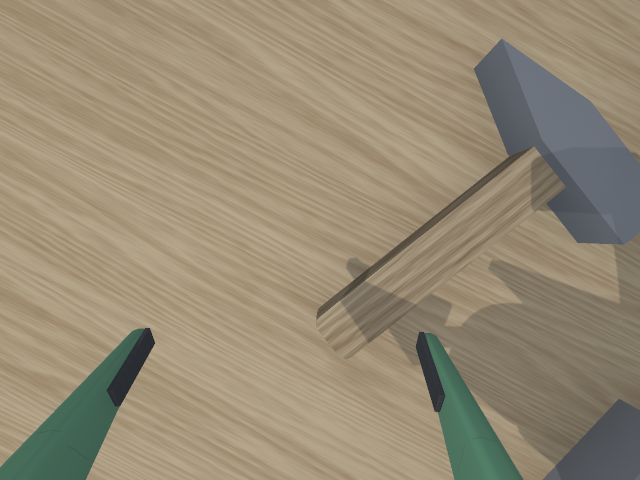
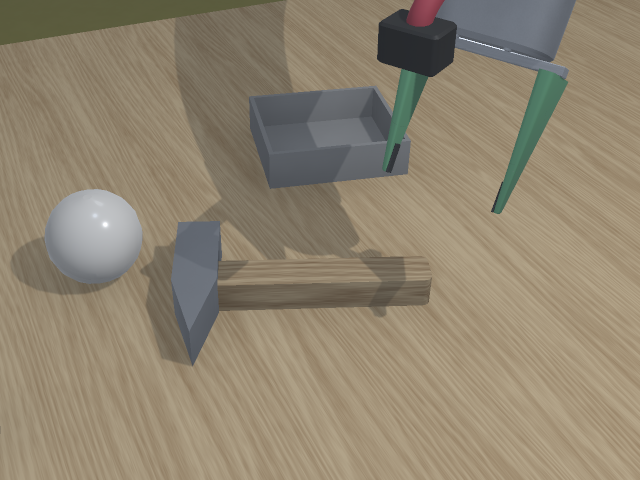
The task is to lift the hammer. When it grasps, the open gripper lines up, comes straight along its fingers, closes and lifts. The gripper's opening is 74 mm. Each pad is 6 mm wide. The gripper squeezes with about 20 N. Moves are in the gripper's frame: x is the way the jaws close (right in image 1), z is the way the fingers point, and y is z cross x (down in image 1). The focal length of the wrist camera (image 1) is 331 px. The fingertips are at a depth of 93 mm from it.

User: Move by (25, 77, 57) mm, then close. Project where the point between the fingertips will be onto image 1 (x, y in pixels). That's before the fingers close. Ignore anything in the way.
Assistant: (347, 356)

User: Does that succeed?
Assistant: No.
